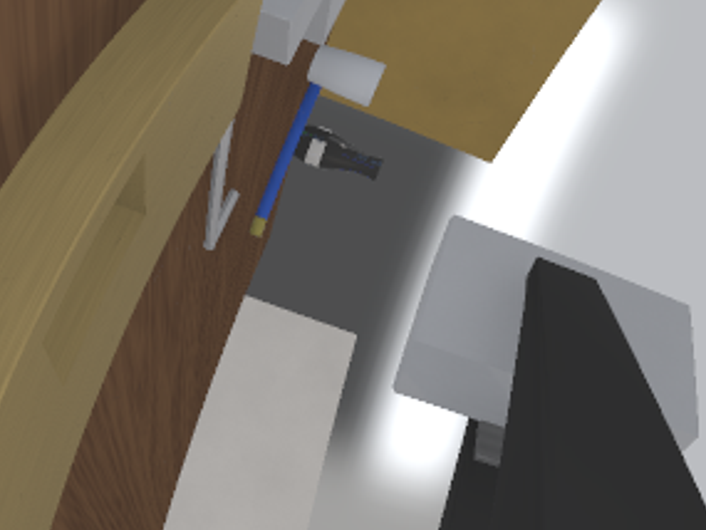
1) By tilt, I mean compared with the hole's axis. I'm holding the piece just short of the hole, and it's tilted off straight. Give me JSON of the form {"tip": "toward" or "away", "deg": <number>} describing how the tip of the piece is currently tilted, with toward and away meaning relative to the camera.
{"tip": "away", "deg": 8}

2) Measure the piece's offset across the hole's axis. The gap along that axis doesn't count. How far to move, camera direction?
10.6 mm toward the camera.

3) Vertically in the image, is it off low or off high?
High

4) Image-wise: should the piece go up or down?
Down
